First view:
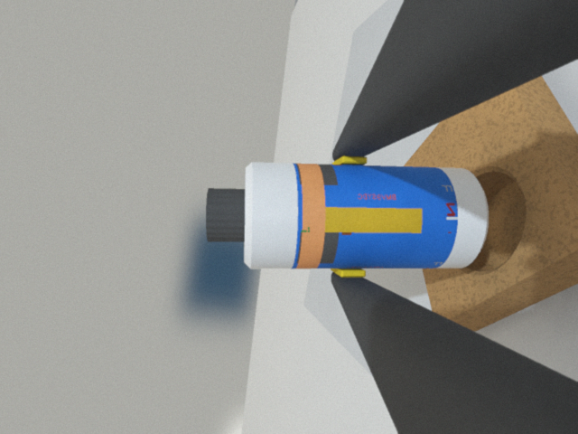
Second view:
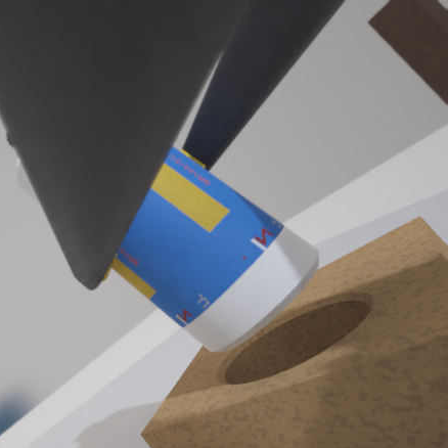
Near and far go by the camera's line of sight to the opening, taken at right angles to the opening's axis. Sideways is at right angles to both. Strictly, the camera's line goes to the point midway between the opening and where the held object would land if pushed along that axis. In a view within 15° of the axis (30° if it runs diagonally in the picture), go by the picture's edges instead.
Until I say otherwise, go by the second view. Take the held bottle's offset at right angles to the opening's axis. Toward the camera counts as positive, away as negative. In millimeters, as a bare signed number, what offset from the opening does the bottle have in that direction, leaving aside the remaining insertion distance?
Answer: 2.7

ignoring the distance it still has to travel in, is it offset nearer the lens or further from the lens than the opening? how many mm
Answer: nearer the lens, 2.7 mm

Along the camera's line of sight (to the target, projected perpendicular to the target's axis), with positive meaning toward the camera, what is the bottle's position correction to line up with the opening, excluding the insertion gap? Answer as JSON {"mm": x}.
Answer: {"mm": -2.7}

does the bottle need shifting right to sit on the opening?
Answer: no

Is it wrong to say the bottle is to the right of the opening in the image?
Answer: No

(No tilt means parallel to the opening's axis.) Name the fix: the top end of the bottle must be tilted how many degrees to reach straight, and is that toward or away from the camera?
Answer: 2 degrees toward the camera

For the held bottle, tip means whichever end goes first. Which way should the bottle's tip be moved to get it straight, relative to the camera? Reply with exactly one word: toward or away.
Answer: away

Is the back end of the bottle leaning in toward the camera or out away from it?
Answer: away

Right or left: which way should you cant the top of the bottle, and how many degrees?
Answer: Right, 12 degrees

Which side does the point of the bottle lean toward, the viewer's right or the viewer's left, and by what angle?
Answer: The viewer's right, 12°

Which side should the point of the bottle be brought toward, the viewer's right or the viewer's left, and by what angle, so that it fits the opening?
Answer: The viewer's left, 12°
